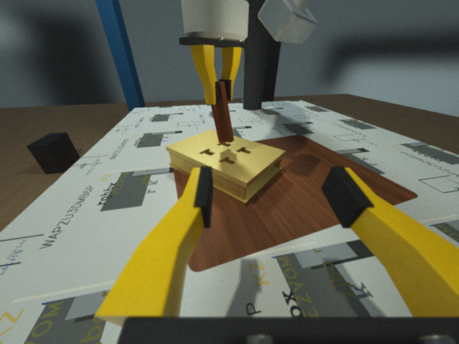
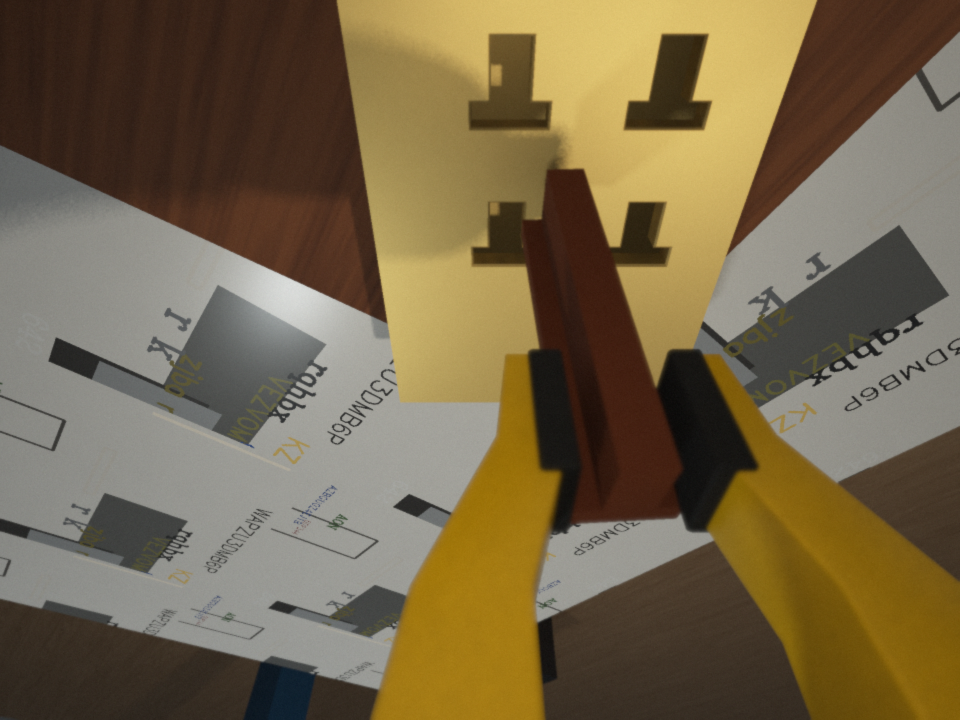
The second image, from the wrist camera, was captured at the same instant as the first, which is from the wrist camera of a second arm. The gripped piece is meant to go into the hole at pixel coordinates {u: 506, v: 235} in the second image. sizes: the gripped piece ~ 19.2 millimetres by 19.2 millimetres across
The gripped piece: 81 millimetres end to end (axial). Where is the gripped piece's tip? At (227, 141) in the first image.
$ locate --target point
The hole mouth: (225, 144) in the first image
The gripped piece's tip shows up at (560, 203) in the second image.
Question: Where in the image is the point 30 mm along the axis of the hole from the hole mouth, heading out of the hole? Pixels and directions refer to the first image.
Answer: (224, 126)
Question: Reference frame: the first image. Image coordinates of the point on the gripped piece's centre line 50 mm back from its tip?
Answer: (221, 107)
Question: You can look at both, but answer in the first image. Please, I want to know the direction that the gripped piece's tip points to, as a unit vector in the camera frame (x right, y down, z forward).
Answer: [0.18, 0.86, 0.48]
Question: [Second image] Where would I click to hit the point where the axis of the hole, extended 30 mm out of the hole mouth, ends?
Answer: (510, 290)
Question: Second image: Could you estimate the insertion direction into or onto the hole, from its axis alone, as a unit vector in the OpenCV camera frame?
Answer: [0.00, -0.67, 0.75]
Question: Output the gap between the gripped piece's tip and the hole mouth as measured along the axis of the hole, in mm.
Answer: 14.1 mm
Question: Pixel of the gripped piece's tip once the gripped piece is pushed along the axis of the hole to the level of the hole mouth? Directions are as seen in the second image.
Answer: (554, 182)
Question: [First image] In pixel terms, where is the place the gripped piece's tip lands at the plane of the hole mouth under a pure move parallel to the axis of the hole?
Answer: (227, 149)
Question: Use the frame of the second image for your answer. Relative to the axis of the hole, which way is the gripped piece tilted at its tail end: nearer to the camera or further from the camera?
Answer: Further
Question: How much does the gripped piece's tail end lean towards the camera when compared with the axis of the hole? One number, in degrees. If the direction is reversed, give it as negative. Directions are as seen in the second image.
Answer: -10.7
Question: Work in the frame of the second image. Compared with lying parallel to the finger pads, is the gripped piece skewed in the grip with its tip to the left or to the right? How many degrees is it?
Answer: Left, 3.2°
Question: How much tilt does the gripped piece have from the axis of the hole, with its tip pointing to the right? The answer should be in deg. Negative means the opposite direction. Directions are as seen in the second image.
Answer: -1.0
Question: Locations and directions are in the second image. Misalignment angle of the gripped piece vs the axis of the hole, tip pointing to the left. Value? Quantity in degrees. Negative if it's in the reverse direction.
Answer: 1.0
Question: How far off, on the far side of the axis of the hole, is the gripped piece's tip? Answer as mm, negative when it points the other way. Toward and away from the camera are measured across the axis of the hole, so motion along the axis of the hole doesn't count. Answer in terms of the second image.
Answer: -13.0
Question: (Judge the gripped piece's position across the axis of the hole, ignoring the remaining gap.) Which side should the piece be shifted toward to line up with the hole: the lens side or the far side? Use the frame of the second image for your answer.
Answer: the far side
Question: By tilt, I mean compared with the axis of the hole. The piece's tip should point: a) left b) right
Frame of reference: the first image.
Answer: a
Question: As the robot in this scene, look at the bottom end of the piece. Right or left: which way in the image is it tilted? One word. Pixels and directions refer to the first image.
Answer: right
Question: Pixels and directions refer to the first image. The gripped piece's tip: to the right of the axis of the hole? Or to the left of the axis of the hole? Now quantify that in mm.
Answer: Right, 3.9 mm
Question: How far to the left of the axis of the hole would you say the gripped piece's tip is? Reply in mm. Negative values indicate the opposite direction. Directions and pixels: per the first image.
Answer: -3.9
